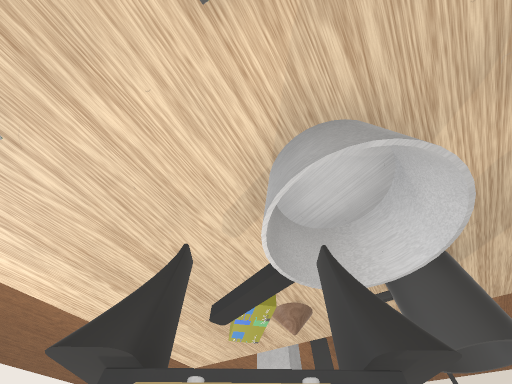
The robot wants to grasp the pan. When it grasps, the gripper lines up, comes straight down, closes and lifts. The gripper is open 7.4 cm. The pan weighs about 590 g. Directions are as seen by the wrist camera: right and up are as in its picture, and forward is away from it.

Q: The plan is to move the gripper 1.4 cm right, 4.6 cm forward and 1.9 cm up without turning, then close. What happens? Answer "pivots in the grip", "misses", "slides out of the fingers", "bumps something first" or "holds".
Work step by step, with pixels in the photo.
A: Open fingertips: (226, 212) and (319, 213)
Their height above the table: 4.3 cm
Way in: clear.
The fingers overlap it by 2.6 cm from their tips.
Width at the pads: 0.6 cm
Once gripped, the pads press on it head-on.
Weight: about 590 g
Center of mass: (333, 204), 6.0 cm horizontally from the middle of where it's gripped
The pads can hold that.
Answer: holds
